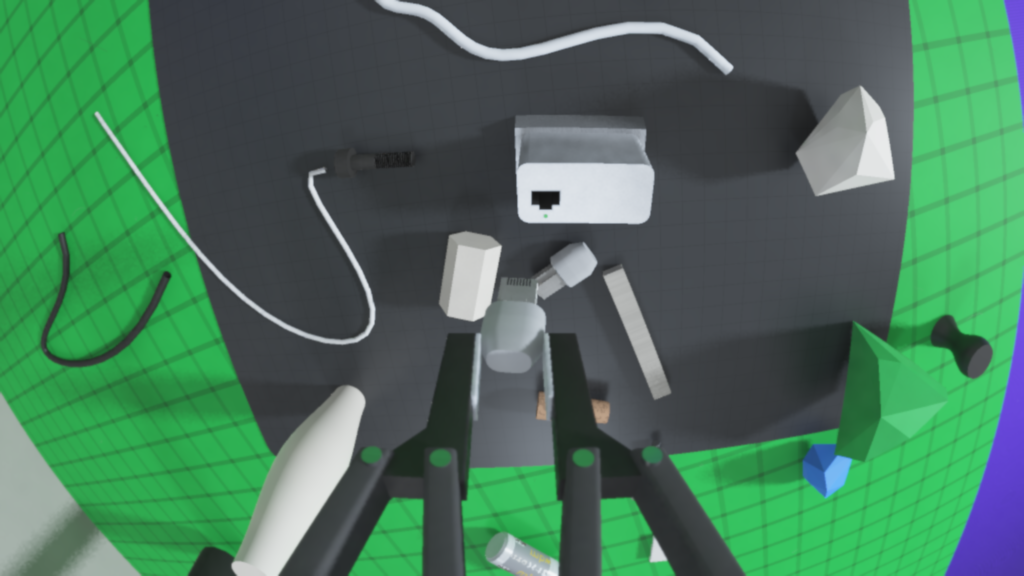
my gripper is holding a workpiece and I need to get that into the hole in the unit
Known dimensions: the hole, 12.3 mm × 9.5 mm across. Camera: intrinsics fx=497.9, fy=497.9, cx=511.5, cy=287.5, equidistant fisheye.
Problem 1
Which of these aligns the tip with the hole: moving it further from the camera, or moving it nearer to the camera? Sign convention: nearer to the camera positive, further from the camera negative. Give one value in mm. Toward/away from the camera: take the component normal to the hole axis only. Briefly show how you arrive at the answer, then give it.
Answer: Tip at (519, 285), hole at (545, 197)
Gap along the axis ≈ 58.2 mm
Pushed straight in, it lands at (526, 201)
Its miss has a component of 4.4 px further from the camera
Scale that way ≈ 2.1 px/mm
Offset = 4.4 / 2.1 = 2.1 mm
=> 2.1
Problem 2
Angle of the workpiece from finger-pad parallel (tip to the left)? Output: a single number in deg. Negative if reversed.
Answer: -6
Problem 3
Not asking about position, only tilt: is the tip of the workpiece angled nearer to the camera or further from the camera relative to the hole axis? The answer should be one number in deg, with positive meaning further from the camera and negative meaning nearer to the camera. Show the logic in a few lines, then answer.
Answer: If it were straight, the workpiece would be seen about 38° from end-on
It's seen about 39° from end-on
Its back end leans 39 - 38 = 1° further from the camera, so its tip points nearer to the camera
=> -1
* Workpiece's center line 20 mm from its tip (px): (513, 328)
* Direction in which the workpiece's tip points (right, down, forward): [0.10, -0.62, 0.78]
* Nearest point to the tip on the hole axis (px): (544, 281)
